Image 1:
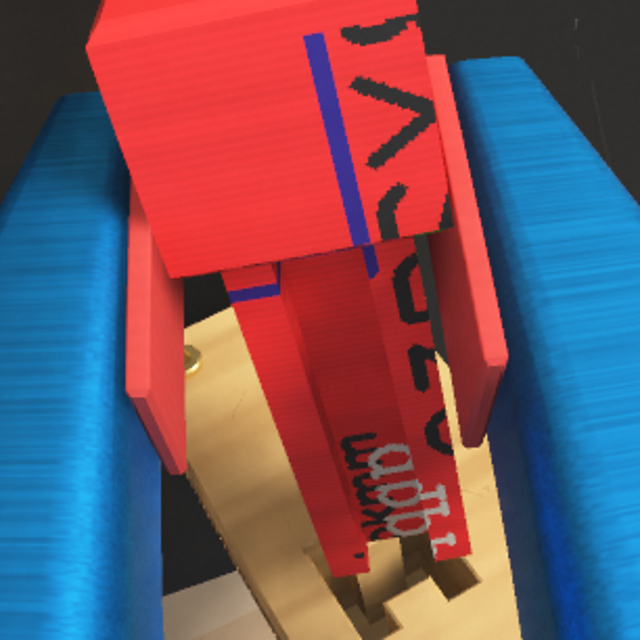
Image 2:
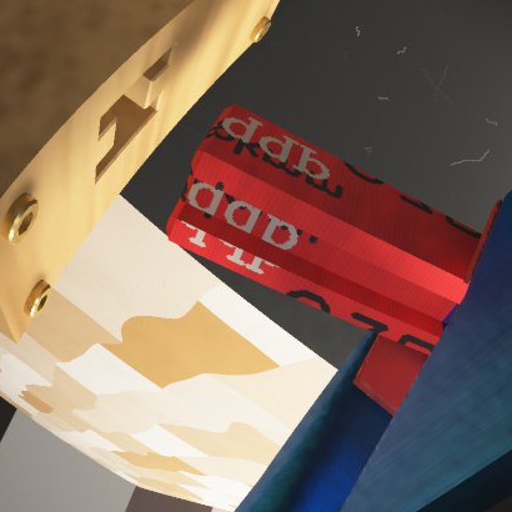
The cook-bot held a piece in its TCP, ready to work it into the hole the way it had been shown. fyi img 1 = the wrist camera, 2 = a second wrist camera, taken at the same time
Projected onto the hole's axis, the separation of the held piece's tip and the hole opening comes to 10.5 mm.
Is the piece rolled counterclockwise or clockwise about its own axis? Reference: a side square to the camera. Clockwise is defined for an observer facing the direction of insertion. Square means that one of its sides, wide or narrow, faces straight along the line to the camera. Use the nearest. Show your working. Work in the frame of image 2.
Across its tip, its midline runs from (180, 201) to (211, 128)
Square to the camera, that would run from (174, 209) to (215, 124)
So it's rolled about 34° counterclockwise
So: Counterclockwise
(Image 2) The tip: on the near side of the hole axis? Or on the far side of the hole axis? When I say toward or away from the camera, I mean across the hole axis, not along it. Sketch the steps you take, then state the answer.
Image 2: tip at (194, 166), hole at (132, 113)
Image 1: tip at (397, 516), hole at (390, 565)
Let g be the gap along the axis, d the offset away from image 2's camera, and s the offset downward in image 2
s ≈ 0.9 mm
In image 2 it looks 10.5 mm out along the axis: 0.96 g + 0.29 d = 10.5
In image 1 it looks 1.6 mm across the axis (right is positive): 0.61 d + 0.79 s = 1.6
Solving: g = 10.5 mm, d = 1.5 mm
So: Far side
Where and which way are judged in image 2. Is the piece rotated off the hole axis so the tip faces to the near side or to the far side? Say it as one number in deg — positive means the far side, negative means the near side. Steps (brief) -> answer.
If it were straight, the piece would be seen about 81° from end-on
It's seen about 86° from end-on
Its back end leans 86 - 81 = 5° to the far side, so its tip points to the near side
So: -5
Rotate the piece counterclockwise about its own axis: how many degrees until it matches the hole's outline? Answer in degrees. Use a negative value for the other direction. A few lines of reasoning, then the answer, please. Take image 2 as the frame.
Across its tip, its midline runs from (180, 201) to (211, 128)
Matched to the hole, that would run from (186, 188) to (203, 141)
So it's rolled about 24° clockwise
So: 24
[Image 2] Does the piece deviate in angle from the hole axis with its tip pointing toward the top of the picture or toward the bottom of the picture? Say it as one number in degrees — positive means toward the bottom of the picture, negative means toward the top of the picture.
8
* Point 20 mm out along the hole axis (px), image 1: (374, 483)
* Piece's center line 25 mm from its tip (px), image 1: (354, 356)
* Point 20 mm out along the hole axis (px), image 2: (257, 200)
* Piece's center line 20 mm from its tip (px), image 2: (329, 233)
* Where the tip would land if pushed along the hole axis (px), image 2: (131, 121)
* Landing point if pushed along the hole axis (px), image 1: (403, 556)
